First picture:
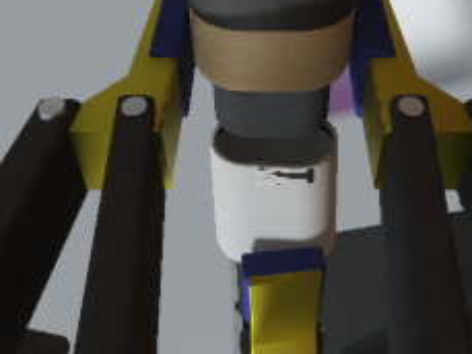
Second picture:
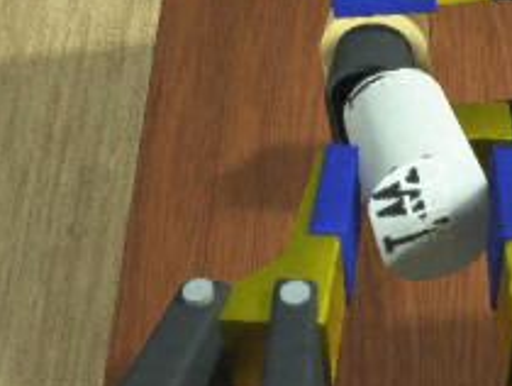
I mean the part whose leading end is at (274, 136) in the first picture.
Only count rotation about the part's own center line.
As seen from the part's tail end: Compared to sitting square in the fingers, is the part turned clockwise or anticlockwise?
Anticlockwise
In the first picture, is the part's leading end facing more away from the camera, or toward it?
Toward
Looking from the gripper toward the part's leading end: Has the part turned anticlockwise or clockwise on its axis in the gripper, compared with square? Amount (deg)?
Anticlockwise, 10°
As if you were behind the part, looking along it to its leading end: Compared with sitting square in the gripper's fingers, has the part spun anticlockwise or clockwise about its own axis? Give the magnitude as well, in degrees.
Anticlockwise, 10°
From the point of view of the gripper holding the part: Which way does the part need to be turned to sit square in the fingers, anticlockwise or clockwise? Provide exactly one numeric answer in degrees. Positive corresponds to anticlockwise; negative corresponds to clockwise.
-10
